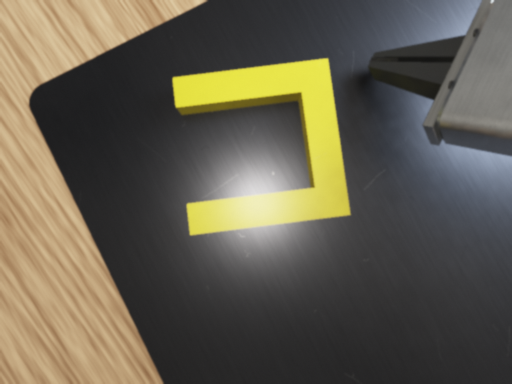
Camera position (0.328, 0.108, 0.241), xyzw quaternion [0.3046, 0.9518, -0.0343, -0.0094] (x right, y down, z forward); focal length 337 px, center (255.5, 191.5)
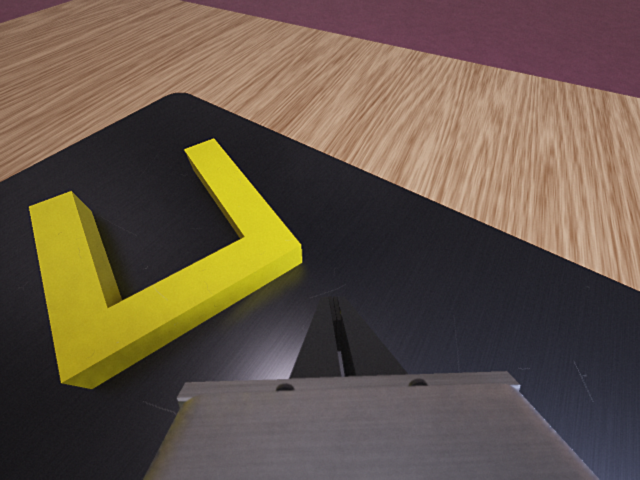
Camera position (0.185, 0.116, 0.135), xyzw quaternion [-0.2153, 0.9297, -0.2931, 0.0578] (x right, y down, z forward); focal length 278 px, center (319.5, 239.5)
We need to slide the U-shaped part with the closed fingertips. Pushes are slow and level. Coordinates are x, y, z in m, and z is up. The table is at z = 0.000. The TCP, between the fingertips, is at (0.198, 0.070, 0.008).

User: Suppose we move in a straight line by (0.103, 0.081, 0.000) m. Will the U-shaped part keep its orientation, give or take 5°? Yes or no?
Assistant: No
